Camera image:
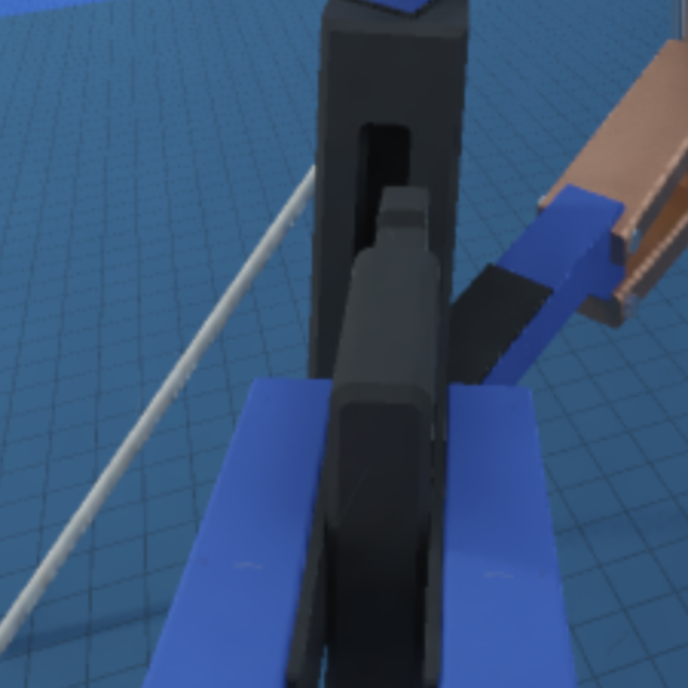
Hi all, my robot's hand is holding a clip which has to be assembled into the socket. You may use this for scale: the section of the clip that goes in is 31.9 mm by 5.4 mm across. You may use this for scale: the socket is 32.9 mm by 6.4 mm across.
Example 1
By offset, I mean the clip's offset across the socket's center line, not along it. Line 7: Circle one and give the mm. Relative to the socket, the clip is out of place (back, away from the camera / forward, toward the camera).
Back, away from the camera, 1.8 mm
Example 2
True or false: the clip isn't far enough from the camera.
False
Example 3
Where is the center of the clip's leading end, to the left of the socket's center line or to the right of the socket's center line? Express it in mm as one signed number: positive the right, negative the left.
3.7
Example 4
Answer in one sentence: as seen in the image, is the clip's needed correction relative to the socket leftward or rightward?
Its needed correction is leftward.
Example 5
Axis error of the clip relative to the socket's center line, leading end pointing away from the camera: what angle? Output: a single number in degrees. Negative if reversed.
0
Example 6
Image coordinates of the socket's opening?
(379, 247)
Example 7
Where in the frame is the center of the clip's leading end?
(403, 299)
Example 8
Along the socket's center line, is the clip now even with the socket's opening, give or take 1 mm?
No
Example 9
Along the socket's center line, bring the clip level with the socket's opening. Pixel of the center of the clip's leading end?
(407, 263)
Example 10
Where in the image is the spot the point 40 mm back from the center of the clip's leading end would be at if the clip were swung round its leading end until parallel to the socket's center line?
(376, 582)
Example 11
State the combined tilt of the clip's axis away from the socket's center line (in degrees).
0 deg
